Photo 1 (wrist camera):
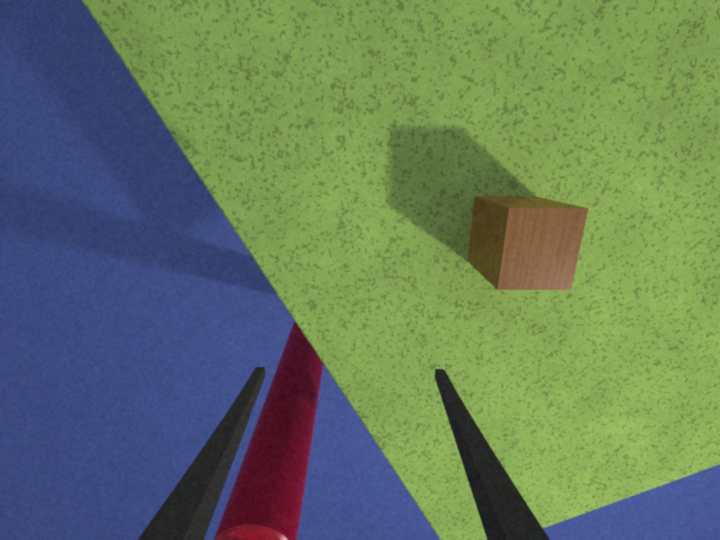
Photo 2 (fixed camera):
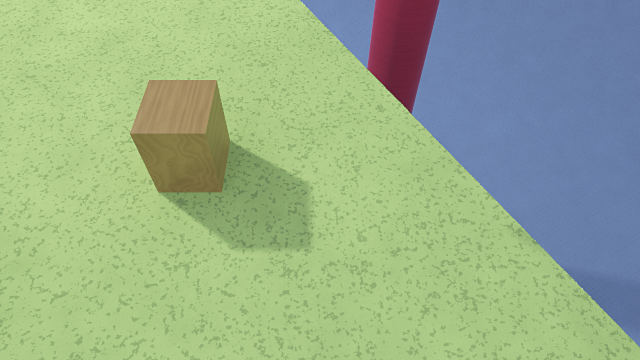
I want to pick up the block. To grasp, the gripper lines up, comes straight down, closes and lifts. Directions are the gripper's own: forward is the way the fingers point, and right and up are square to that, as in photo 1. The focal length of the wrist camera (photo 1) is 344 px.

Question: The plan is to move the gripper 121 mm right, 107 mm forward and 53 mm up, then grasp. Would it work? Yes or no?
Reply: Yes

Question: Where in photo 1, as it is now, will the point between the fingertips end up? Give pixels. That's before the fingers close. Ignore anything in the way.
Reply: [518, 223]

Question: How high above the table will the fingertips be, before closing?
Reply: 28 mm
